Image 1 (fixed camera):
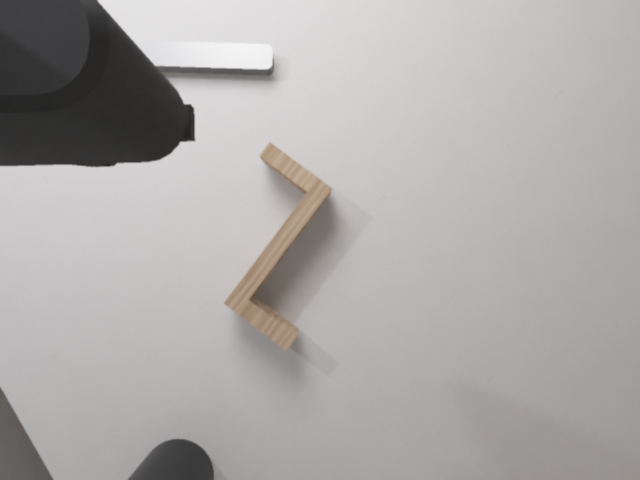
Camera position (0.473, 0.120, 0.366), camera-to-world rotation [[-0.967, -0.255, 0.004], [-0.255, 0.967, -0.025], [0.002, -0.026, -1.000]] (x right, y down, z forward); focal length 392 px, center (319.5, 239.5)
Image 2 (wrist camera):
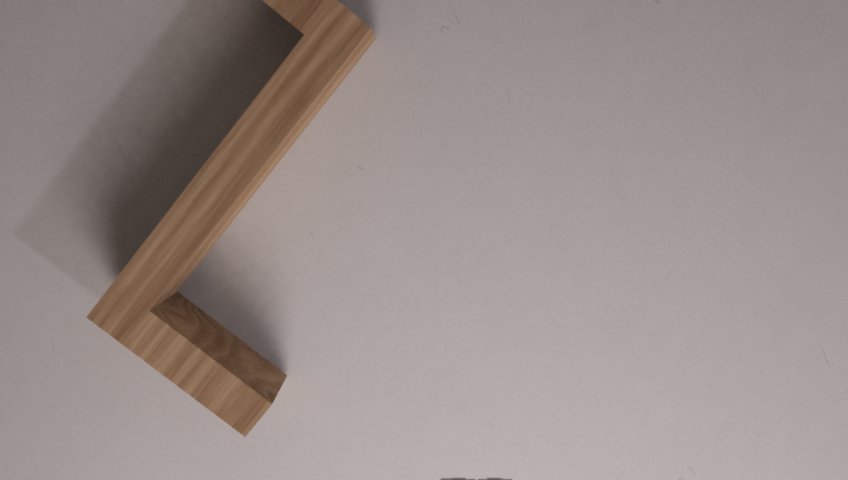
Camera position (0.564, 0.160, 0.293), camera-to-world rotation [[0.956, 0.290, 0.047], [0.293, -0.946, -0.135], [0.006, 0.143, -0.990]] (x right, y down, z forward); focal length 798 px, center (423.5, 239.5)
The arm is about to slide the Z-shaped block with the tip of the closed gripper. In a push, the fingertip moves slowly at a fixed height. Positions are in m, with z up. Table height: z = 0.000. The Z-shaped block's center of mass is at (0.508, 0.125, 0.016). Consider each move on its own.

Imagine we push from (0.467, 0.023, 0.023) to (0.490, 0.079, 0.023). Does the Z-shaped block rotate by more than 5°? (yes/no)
no

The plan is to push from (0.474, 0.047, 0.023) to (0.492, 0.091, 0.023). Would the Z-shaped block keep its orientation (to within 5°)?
Yes.
